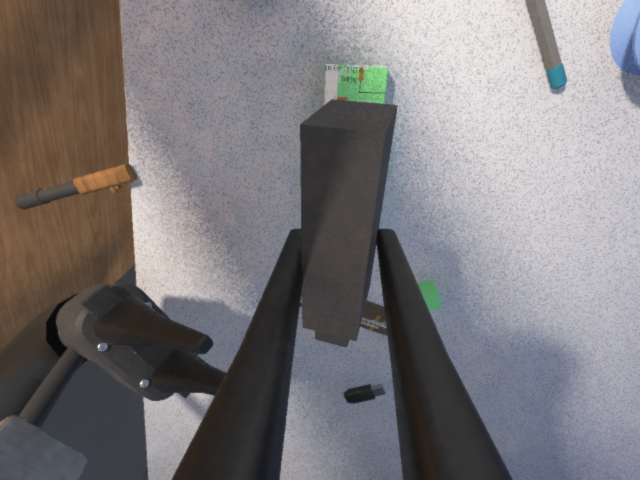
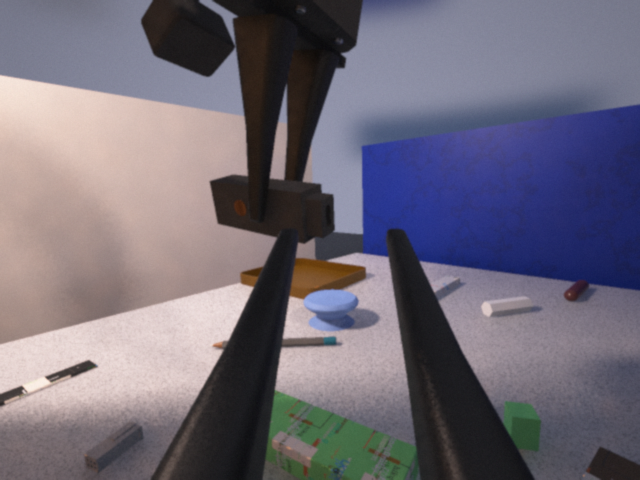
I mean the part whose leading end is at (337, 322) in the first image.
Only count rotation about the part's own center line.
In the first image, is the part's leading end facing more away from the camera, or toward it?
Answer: Away

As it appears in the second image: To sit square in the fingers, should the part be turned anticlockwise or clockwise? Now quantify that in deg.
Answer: 13° clockwise

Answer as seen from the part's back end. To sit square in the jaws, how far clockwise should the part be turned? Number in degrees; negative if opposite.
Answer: -13

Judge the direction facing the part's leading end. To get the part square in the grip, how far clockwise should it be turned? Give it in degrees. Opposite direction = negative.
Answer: 13

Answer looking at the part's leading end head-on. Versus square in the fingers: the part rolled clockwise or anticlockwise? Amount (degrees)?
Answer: 13° anticlockwise
